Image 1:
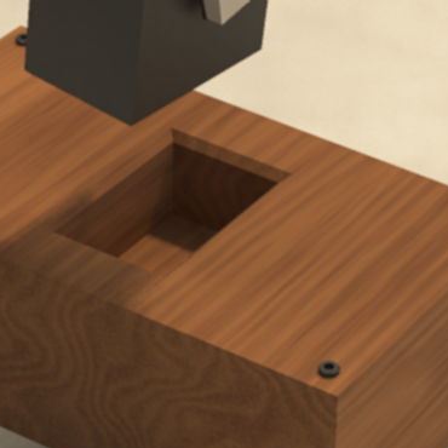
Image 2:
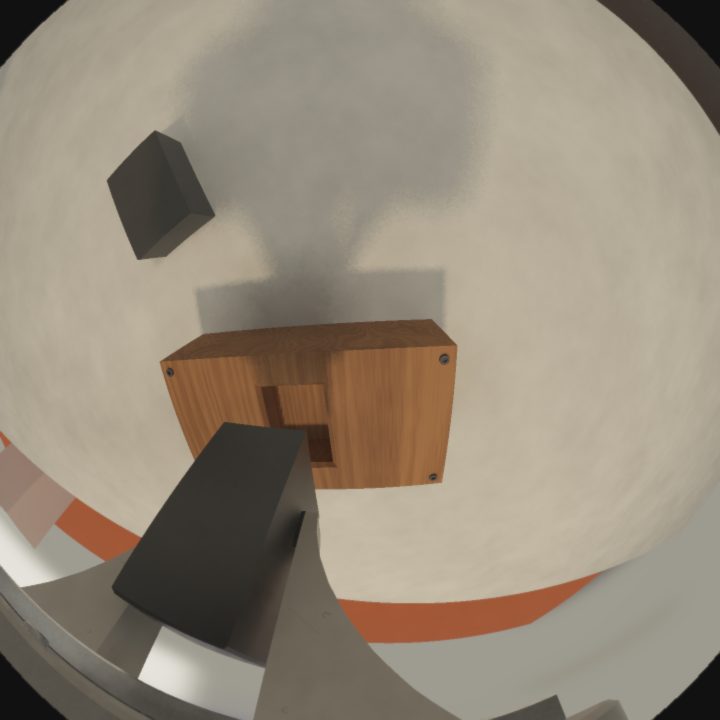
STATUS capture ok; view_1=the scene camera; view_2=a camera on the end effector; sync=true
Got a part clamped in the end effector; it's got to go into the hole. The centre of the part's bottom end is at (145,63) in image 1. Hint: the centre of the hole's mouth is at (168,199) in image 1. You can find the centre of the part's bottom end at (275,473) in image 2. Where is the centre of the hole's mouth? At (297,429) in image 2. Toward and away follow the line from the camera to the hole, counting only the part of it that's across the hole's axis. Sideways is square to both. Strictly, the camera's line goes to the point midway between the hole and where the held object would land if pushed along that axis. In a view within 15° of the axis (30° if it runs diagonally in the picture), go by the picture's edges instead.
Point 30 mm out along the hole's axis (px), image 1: (167,77)
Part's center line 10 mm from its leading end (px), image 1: (149,20)
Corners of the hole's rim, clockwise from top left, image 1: (52,224), (172,134), (279,175), (163,269)
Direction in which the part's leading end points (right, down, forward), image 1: [-0.18, 0.79, 0.59]
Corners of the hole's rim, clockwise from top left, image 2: (259,388), (322,386), (332,464), (278,464)
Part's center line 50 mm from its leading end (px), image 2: (219,611)
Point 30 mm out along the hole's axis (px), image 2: (282,475)
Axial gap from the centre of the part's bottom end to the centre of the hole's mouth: 36.5 mm
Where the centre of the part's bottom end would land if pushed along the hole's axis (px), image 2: (295,416)
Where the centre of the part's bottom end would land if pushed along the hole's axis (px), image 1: (147,213)

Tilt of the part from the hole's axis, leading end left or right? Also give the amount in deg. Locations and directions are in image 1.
Left, 6°

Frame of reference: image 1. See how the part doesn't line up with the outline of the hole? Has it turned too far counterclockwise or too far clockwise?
clockwise

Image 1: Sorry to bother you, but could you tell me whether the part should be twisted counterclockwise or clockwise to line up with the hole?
Counterclockwise

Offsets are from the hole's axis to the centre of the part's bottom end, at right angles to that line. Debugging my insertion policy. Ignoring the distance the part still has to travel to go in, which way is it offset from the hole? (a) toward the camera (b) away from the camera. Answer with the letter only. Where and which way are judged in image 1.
a

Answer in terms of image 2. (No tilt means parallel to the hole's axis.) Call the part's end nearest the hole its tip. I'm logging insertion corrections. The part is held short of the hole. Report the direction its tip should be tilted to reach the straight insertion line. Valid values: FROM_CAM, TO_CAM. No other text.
FROM_CAM

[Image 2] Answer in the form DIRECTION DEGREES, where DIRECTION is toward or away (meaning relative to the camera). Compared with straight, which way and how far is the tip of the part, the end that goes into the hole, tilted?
toward 4

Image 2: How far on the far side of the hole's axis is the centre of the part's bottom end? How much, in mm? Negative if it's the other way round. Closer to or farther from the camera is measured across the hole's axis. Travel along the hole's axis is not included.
-6.4

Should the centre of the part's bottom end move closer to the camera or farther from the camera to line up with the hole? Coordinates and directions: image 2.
Farther
